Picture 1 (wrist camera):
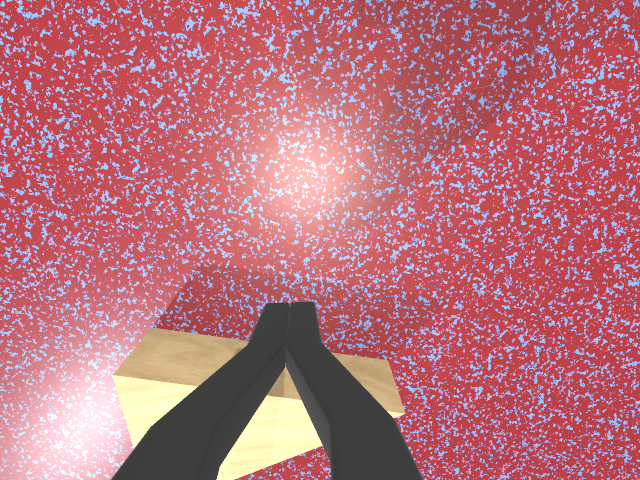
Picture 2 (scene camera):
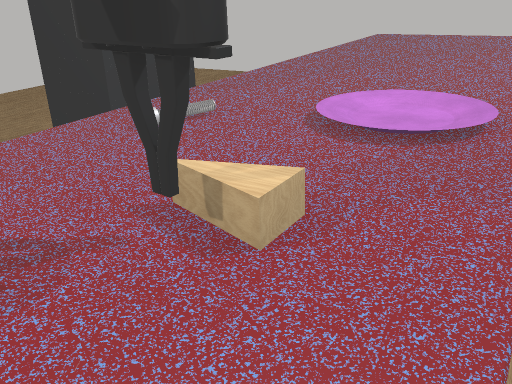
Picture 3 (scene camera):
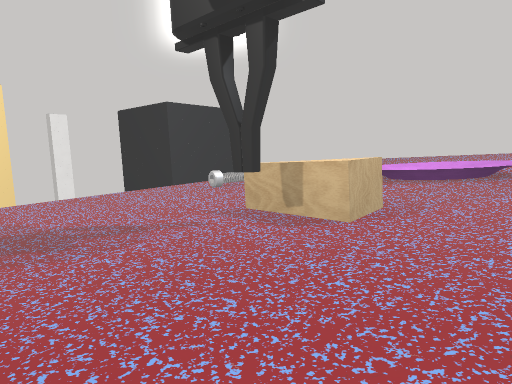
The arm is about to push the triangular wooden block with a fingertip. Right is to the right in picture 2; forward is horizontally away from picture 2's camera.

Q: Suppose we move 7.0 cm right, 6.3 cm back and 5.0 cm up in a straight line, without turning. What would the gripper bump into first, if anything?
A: Nothing
